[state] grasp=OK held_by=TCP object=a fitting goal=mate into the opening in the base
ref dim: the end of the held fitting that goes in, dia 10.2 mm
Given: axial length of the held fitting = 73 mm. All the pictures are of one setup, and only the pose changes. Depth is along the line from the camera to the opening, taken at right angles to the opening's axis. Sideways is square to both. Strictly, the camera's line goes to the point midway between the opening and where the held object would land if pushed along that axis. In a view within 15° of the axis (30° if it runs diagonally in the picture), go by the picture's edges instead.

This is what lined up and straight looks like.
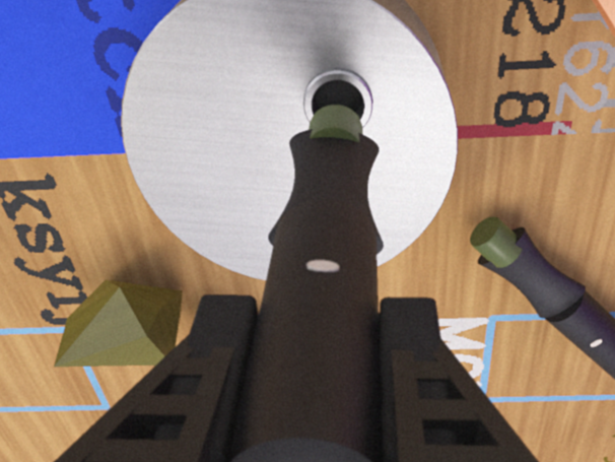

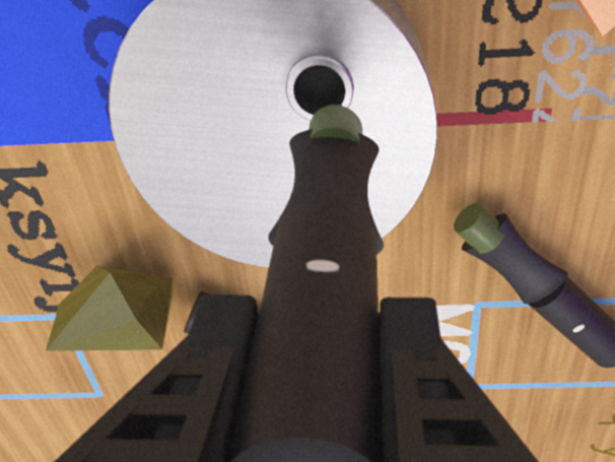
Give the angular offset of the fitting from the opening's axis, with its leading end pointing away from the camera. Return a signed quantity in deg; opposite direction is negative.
0

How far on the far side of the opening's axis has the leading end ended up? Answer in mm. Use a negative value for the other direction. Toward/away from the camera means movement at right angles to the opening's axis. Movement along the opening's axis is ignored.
0.6

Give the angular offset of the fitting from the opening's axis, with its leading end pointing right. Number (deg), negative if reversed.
0
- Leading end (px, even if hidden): [335, 129]

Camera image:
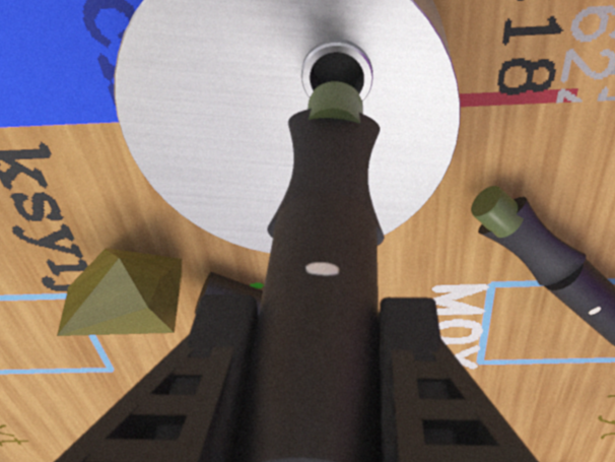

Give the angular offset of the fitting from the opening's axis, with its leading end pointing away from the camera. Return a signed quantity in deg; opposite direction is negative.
0

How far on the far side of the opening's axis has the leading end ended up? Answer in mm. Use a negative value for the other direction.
0.0

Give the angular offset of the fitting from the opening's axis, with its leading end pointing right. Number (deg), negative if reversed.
0
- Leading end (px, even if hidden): [335, 107]

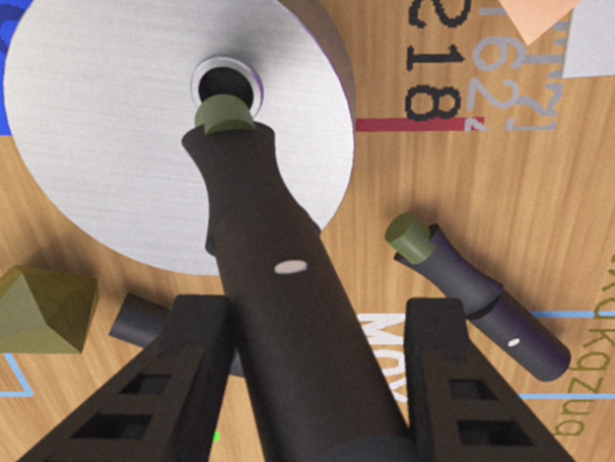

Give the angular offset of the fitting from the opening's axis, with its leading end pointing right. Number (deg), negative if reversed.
-18
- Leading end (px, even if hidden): [222, 120]

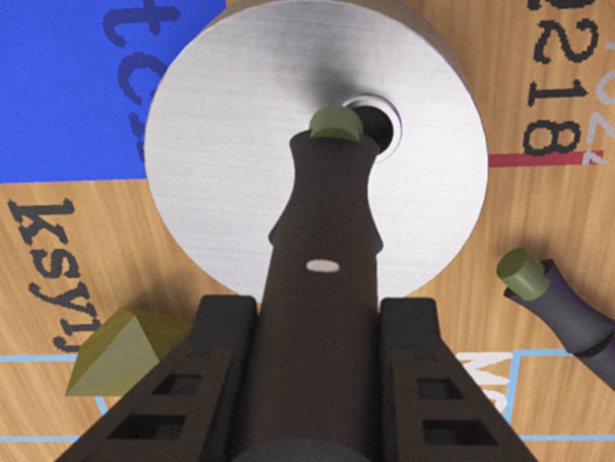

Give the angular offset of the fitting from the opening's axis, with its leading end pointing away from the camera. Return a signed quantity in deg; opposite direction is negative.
-3

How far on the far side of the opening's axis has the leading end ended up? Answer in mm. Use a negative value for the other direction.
-2.0

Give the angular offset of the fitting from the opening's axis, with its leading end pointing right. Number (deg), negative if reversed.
-1
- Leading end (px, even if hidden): [335, 129]
